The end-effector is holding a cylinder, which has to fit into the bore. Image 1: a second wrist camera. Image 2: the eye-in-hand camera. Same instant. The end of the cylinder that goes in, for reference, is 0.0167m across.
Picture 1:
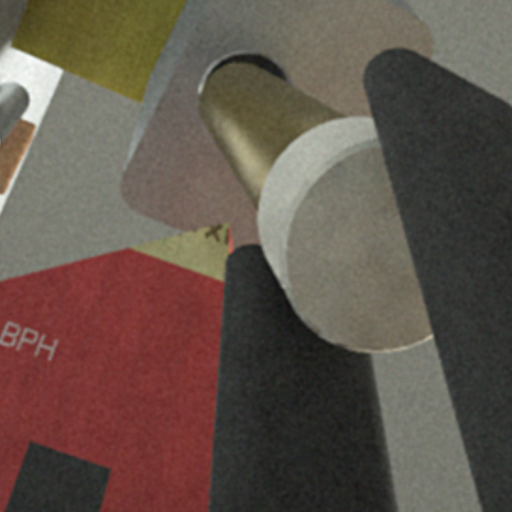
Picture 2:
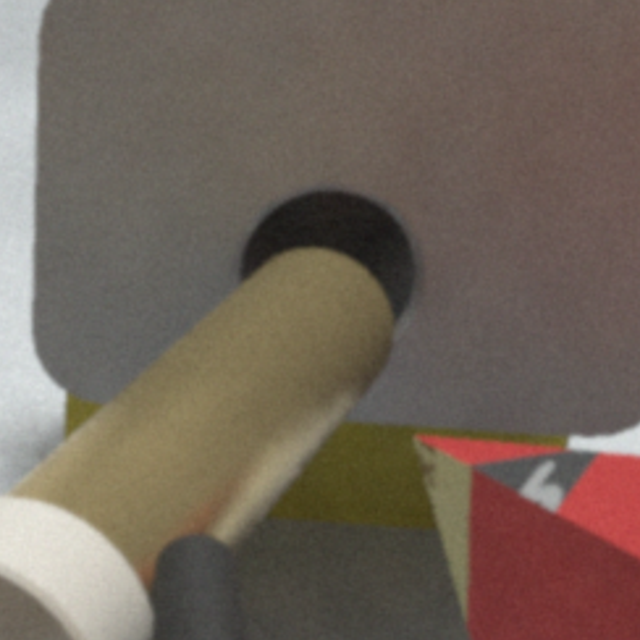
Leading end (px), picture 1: (239, 103)
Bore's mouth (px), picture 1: (246, 94)
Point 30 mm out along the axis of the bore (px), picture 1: (250, 167)
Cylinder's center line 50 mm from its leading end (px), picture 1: (303, 164)
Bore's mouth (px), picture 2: (327, 278)
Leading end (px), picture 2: (315, 327)
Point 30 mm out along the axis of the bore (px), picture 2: (333, 390)
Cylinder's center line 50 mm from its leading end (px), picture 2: (132, 517)
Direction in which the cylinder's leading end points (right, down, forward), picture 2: [0.39, -0.43, 0.82]
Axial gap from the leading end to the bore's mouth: 8.3 mm
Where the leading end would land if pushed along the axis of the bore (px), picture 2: (314, 298)
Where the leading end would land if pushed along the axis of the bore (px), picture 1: (239, 86)
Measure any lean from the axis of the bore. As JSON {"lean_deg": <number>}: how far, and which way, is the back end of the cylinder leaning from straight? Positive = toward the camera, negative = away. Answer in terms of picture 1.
{"lean_deg": 16}
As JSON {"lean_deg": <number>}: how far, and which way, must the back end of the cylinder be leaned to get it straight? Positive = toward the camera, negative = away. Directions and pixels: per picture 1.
{"lean_deg": -16}
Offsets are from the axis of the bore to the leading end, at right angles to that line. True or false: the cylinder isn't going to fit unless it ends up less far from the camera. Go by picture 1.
False
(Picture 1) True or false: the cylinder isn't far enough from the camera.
True
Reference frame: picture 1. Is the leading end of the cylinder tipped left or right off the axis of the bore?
Left
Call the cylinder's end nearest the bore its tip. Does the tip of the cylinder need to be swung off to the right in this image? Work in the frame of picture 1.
Yes.
